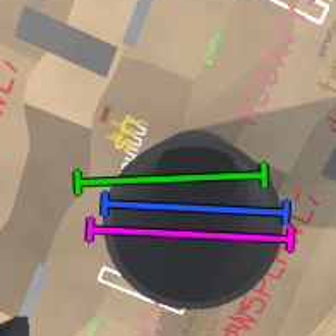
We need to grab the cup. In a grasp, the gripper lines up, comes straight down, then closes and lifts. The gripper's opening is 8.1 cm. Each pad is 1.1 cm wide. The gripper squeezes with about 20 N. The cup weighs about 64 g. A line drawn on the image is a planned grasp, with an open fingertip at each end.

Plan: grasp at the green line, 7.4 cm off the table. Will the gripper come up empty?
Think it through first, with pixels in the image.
Open fingertips: (77, 182) and (264, 174)
Way in: a finger hits the cup at (276, 193).
Answer: Yes
